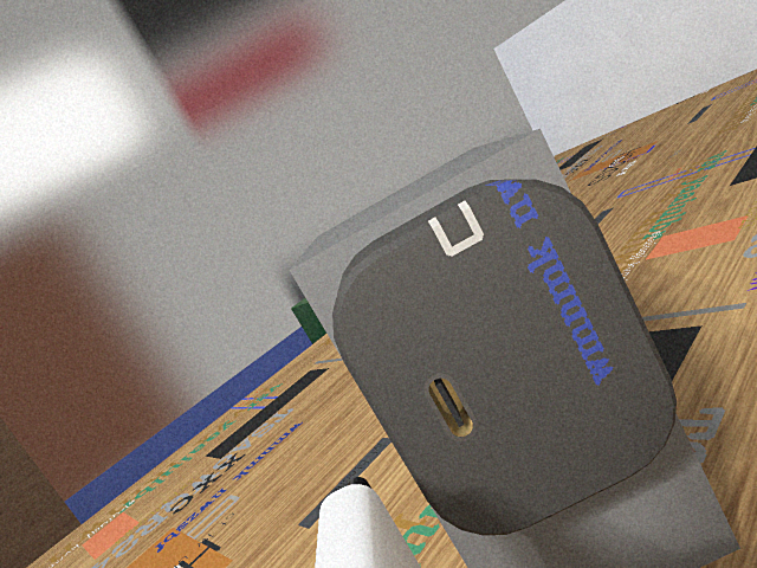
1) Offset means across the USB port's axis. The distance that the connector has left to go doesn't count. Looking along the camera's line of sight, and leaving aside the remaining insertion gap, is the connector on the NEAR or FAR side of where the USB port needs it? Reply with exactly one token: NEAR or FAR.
FAR
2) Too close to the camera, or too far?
Too far.
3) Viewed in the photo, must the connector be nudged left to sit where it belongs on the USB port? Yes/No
No
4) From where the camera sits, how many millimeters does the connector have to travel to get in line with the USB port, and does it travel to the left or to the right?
12 mm, to the right
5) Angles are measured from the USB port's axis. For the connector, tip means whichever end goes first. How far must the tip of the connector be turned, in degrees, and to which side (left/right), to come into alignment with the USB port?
2 degrees, right
